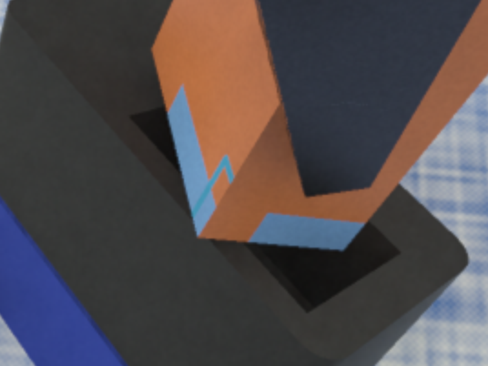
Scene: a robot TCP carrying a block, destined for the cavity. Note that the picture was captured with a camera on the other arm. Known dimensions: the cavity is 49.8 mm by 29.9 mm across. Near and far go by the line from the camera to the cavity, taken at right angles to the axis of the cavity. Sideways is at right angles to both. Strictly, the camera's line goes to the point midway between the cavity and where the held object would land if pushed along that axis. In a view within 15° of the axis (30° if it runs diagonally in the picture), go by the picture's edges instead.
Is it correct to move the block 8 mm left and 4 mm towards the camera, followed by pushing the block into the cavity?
Not yet. That move goes the wrong way. Roll the block 29° counterclockwise, as seen from its rear end. Shift the block 8 mm right and 4 mm towards the camera. Then push it straight in.
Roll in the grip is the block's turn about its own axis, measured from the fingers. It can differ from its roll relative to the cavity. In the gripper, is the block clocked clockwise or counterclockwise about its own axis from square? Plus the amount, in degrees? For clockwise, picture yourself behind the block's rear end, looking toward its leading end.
7° counterclockwise
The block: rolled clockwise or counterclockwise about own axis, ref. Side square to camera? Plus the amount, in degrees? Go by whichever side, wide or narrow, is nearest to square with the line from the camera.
34° counterclockwise
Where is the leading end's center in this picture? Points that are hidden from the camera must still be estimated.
[239, 144]
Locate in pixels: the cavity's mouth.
[265, 184]
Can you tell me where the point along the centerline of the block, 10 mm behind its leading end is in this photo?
[262, 107]
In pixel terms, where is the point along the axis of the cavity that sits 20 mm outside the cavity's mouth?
[311, 106]
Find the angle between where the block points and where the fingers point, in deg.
28
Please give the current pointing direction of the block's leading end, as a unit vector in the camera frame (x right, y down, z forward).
[-0.38, 0.68, 0.63]
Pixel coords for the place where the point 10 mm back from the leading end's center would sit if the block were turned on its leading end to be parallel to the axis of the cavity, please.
[260, 105]
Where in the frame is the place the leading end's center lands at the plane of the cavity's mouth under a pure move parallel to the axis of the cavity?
[234, 153]
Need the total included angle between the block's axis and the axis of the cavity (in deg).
2
